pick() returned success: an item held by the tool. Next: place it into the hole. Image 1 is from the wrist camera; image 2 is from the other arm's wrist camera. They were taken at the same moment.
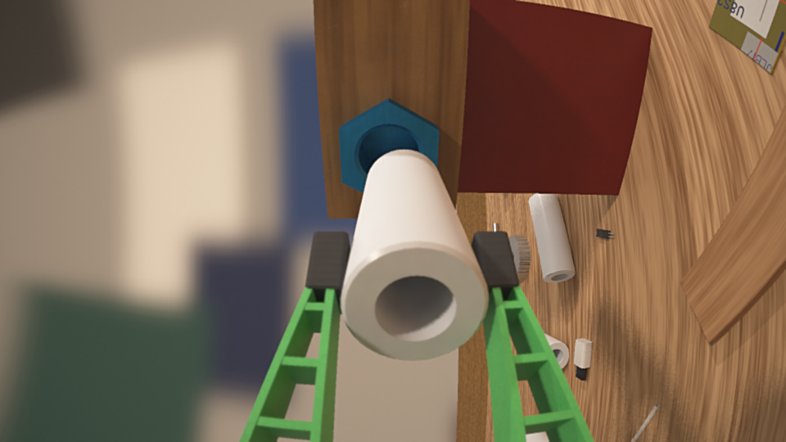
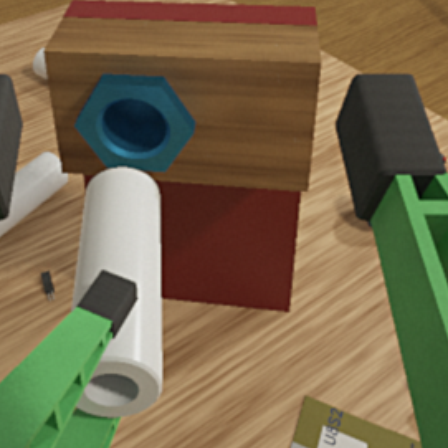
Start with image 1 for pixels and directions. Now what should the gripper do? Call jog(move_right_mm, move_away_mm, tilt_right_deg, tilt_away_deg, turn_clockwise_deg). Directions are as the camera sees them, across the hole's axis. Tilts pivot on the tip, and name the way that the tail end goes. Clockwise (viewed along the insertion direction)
jog(-6.2, 1.8, 0, 9, 0)
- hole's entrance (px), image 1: (389, 157)
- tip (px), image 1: (403, 186)
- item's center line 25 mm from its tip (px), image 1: (406, 208)
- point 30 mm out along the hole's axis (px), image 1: (388, 184)
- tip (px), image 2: (122, 196)
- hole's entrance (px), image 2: (133, 129)
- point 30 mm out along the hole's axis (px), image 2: (119, 174)
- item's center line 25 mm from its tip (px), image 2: (119, 243)
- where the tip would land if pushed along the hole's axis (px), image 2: (138, 140)
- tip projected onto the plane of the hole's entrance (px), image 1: (401, 153)
